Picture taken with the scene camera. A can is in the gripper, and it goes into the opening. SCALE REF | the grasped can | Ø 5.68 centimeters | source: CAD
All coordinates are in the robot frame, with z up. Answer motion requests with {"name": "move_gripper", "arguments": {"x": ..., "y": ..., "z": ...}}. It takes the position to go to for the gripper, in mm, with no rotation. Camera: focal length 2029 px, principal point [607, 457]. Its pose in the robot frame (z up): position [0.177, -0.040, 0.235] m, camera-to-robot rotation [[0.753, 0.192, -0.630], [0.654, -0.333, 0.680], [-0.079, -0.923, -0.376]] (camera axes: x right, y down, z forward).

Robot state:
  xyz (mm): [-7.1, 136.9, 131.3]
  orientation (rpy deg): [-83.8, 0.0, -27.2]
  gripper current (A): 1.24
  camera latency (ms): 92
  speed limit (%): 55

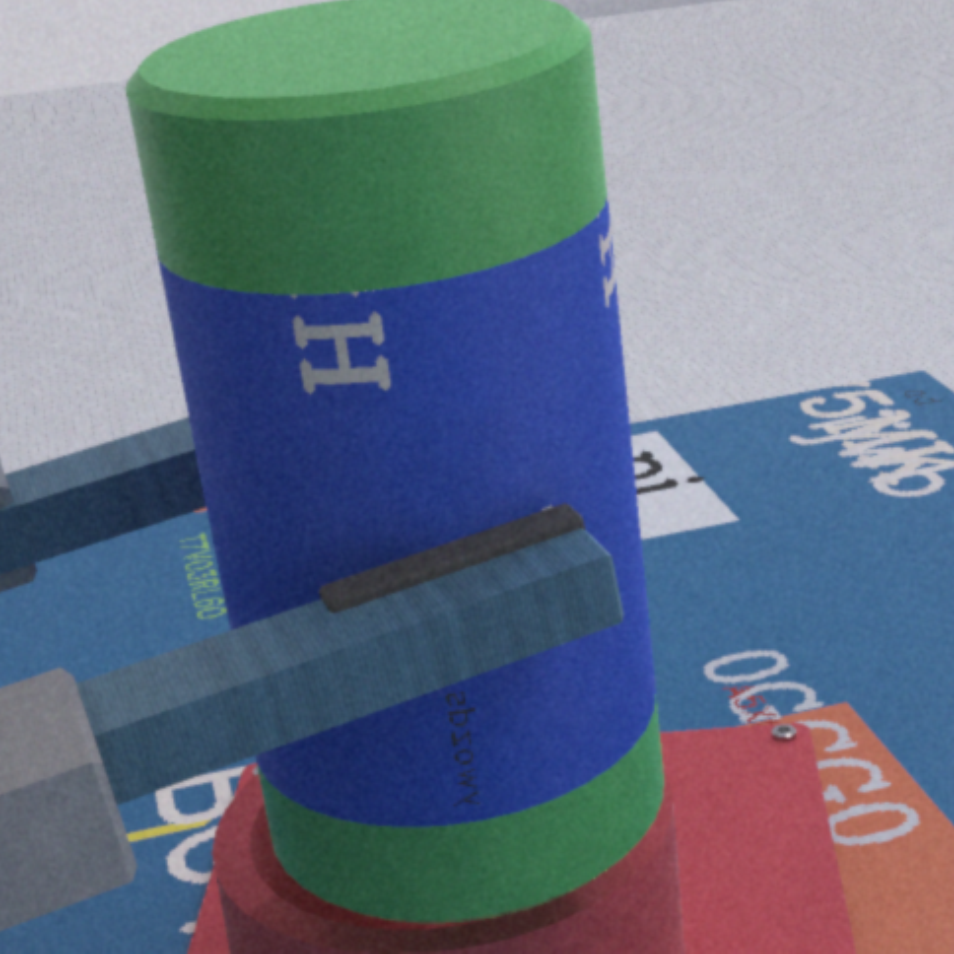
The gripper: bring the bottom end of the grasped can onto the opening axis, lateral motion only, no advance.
{"name": "move_gripper", "arguments": {"x": -25.3, "y": 147.7, "z": 131.3}}
